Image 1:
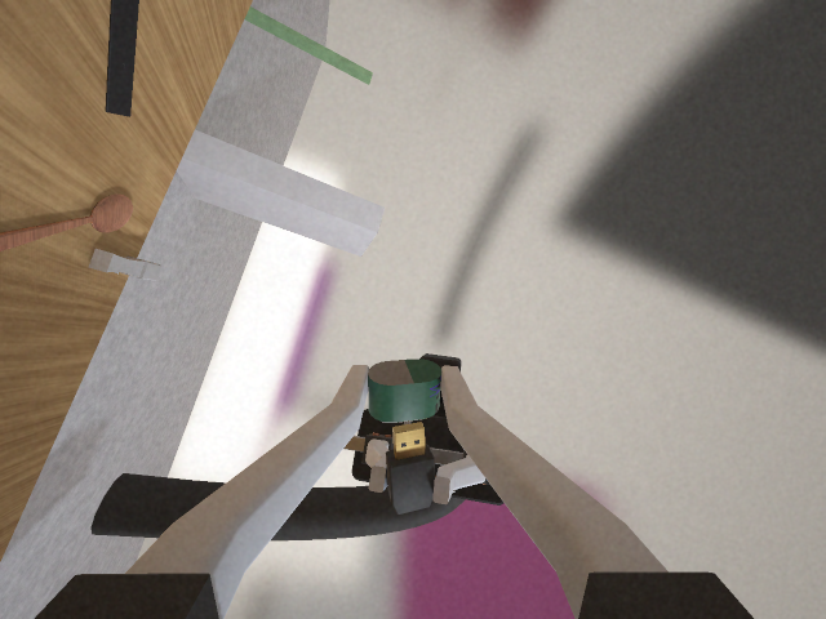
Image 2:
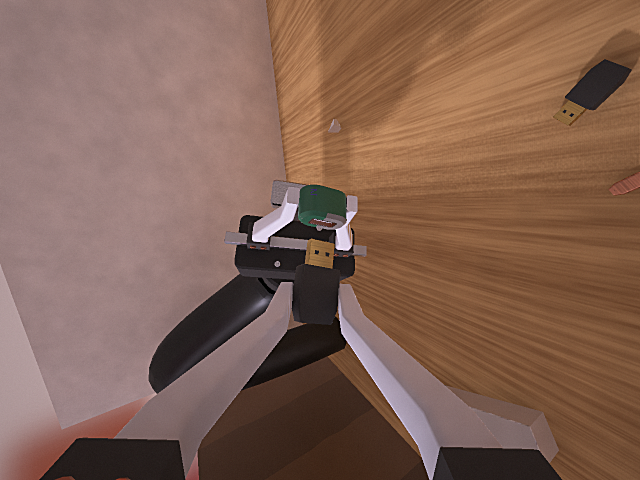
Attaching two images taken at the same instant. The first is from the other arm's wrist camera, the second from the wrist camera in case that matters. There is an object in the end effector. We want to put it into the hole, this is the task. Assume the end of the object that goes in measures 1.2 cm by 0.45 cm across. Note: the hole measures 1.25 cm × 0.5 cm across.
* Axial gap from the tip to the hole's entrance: 12 mm
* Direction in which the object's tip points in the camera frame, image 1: [-0.03, -0.97, -0.22]
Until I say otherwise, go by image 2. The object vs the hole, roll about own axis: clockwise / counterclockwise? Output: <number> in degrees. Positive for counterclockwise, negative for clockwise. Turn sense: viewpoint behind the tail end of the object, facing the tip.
-1
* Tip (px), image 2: [321, 241]
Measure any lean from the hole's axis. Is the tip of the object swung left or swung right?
It's swung right.
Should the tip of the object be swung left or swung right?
It should be swung left.
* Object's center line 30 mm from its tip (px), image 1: [411, 492]
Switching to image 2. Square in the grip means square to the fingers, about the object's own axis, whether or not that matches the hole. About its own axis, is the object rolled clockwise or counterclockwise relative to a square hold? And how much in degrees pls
Clockwise, 25 deg
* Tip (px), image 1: [408, 427]
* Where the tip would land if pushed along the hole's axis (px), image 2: [321, 217]
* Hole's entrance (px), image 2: [322, 223]
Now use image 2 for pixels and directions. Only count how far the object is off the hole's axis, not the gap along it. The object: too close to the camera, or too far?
Too close
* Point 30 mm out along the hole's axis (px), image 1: [401, 474]
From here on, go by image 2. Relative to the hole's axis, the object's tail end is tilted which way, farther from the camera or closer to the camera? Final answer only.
Farther
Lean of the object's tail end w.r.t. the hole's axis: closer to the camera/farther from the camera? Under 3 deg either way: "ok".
Farther
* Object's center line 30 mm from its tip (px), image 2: [314, 309]
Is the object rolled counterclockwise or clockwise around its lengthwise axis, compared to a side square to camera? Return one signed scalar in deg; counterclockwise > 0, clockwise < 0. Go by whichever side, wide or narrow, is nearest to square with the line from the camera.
-25
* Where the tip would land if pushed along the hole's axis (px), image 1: [409, 400]
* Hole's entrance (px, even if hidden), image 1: [404, 410]
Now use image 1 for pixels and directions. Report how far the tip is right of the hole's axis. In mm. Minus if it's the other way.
2
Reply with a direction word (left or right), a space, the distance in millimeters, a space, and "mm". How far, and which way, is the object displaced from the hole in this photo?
right 2 mm
